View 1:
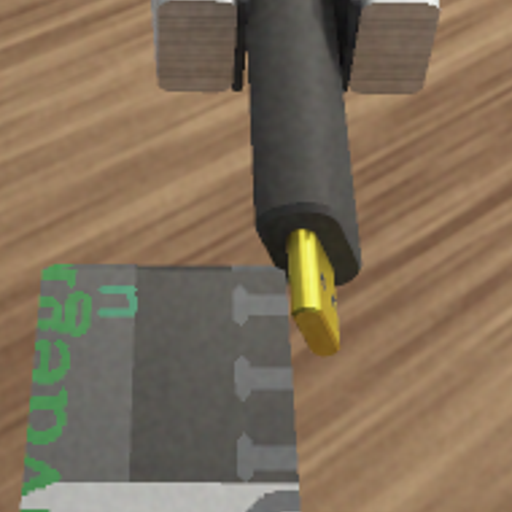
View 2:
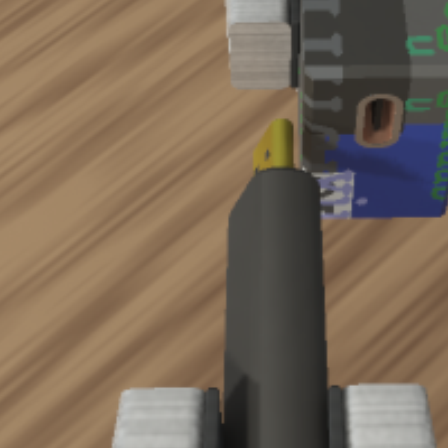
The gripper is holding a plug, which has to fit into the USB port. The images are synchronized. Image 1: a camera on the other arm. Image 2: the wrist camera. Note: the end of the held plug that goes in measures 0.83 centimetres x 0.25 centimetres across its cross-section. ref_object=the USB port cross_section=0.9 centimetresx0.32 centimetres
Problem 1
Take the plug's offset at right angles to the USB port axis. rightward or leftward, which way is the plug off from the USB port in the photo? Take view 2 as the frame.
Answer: leftward
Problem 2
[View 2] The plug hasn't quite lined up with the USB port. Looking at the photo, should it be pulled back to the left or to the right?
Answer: It should be pulled back to the right.
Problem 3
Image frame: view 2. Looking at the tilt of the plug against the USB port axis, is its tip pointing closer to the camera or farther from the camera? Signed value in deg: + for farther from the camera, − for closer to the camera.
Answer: 0.0
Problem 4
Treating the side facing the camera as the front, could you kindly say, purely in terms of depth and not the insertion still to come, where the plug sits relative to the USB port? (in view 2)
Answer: Behind it
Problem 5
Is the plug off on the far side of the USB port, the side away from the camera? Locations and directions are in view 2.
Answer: Yes
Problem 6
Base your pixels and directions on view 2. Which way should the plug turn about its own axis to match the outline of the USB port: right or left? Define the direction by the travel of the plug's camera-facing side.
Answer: Left
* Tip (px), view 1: [316, 334]
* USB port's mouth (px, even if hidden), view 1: [173, 319]
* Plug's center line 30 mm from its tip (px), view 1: [292, 31]
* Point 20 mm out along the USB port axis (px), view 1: [175, 102]
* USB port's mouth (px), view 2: [378, 121]
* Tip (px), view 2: [272, 137]
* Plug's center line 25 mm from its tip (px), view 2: [274, 384]
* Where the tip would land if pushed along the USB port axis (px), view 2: [272, 135]
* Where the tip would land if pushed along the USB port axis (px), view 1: [316, 336]
